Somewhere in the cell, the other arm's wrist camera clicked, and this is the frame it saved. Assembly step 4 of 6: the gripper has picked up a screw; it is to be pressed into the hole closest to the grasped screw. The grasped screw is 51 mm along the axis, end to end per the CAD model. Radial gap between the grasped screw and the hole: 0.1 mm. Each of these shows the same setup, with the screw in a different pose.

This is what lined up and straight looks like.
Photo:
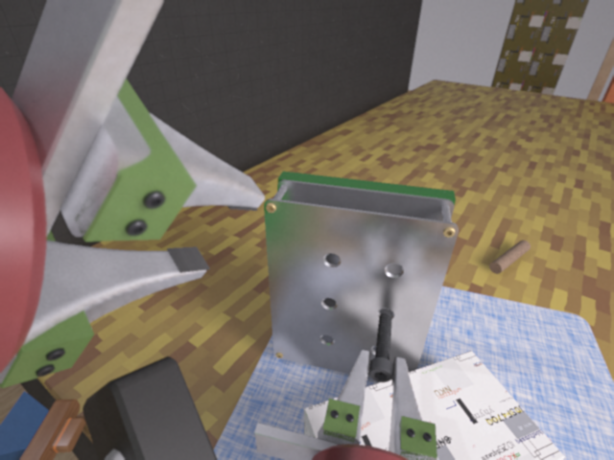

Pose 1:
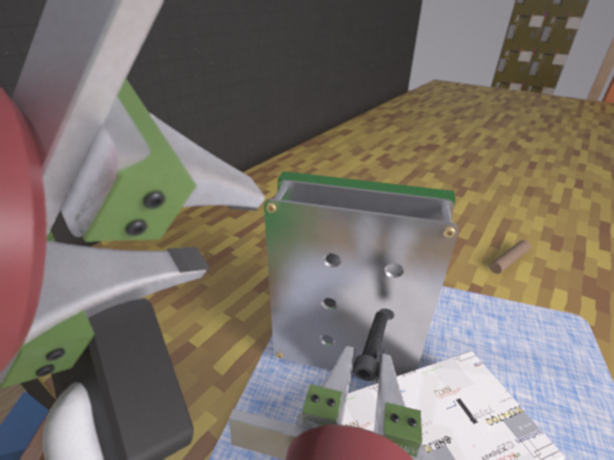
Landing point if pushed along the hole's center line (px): (382, 305)

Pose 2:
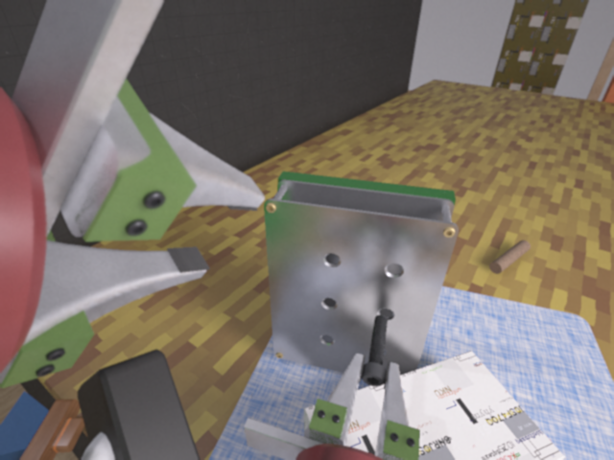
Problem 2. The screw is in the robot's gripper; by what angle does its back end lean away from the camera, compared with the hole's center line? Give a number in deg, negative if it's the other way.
4
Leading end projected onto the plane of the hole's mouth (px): (381, 315)
